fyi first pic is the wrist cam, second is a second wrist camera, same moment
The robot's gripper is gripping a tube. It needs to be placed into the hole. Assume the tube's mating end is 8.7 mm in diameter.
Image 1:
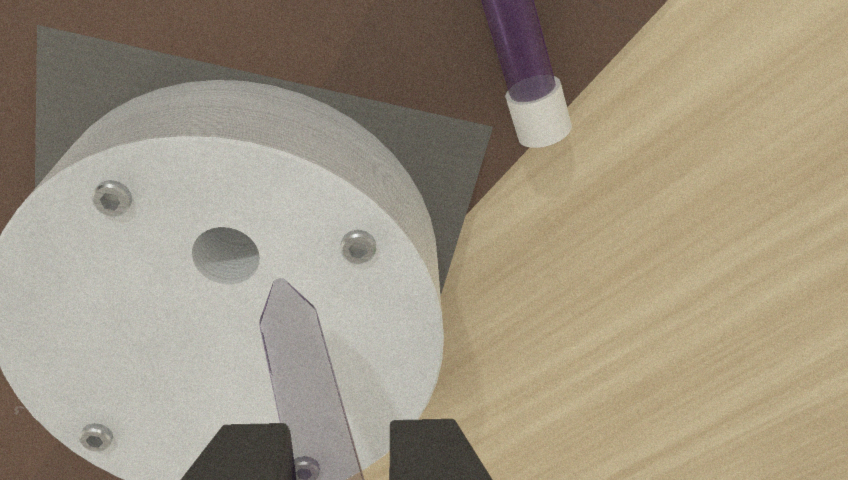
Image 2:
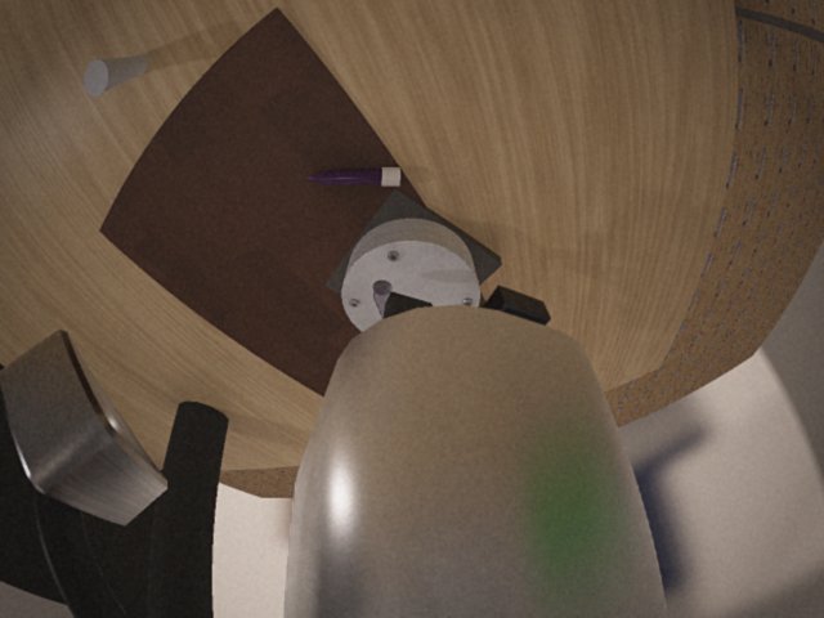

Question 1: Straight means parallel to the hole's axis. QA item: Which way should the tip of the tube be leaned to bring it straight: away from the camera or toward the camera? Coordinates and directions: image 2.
The tip should be leaned 12° toward the camera.
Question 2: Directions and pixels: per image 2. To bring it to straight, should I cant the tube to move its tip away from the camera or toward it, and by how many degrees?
Tip toward the camera, 12°
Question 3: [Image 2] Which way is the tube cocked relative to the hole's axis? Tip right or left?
Left
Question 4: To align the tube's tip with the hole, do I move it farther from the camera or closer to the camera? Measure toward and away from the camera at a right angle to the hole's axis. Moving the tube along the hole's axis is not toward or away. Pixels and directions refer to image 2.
Farther
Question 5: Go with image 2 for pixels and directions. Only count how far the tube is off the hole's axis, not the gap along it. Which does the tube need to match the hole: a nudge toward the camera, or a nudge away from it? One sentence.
It needs a nudge away from the camera.
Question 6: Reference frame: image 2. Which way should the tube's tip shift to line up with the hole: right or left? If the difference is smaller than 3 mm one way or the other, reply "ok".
ok
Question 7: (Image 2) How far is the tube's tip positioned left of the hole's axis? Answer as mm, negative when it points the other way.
2
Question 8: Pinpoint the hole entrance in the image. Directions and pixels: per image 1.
(225, 256)
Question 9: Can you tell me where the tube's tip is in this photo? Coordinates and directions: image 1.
(279, 283)
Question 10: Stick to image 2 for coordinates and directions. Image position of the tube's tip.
(378, 288)
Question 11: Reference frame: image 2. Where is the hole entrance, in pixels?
(382, 287)
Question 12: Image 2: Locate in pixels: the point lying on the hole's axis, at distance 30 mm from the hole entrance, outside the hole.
(378, 323)
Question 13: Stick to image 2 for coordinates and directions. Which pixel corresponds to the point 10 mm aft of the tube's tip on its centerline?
(382, 297)
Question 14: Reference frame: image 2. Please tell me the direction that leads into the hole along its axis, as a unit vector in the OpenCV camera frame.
[0.01, -0.66, 0.75]
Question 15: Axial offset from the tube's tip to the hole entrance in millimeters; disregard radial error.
17 mm
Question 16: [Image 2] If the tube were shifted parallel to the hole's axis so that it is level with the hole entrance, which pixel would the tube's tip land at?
(380, 269)
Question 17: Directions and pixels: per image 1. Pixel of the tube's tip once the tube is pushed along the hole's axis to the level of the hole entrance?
(291, 229)
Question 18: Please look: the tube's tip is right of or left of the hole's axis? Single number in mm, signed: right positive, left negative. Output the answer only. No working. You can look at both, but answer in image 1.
10
